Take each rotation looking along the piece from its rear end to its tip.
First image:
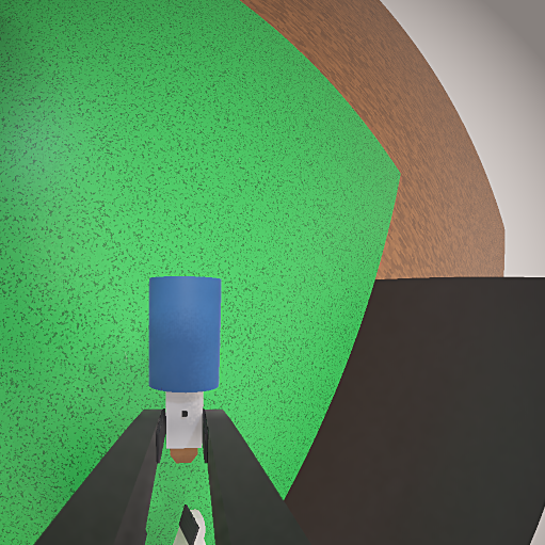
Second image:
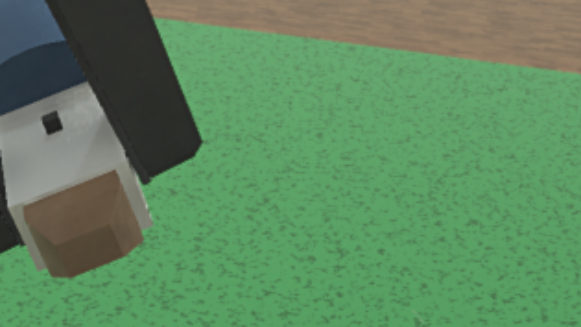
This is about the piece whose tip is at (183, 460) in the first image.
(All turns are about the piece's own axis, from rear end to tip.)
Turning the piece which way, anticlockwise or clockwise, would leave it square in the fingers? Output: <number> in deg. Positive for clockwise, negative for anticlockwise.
5
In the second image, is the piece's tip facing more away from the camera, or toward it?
Toward
